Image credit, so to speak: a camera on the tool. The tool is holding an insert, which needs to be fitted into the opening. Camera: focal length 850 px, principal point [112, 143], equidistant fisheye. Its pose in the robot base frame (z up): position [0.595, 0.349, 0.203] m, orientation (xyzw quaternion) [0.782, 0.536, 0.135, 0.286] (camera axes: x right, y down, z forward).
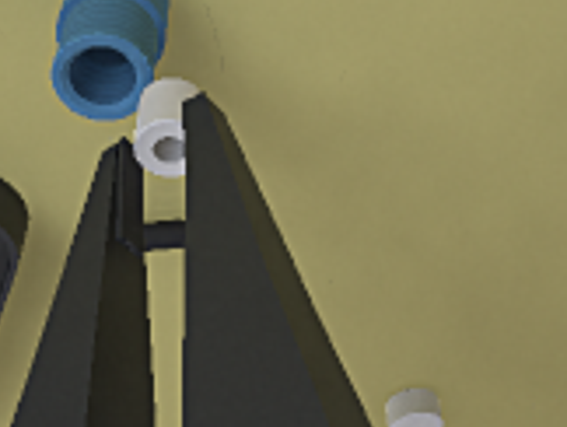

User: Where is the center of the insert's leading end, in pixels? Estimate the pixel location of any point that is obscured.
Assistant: [172, 106]
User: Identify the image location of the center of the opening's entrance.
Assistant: [101, 79]
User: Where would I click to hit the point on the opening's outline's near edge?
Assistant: [104, 50]
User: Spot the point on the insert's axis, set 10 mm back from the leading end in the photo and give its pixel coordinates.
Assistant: [170, 132]
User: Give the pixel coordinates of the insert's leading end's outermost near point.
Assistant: [177, 78]
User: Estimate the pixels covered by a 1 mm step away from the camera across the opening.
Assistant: 3.8
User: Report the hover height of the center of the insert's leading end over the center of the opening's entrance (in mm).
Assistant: 2.3
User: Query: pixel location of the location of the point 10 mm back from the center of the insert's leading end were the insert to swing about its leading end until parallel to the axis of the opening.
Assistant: [170, 132]
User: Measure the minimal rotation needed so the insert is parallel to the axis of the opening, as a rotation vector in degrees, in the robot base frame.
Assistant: [0, 0, 0]
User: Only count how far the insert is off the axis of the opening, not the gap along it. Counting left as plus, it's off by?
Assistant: -16.5 mm
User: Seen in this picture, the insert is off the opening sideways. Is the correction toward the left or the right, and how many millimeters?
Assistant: Toward the left, 16.5 mm
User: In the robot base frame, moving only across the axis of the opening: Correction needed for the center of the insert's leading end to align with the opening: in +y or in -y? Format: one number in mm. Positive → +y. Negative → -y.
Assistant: -13.0
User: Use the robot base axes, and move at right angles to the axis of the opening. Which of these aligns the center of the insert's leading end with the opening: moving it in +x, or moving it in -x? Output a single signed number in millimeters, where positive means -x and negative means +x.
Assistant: 10.5
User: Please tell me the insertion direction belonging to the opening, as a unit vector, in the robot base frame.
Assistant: [0.00, 0.00, -1.00]
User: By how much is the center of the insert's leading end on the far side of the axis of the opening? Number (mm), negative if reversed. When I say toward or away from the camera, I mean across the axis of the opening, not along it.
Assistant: 3.1
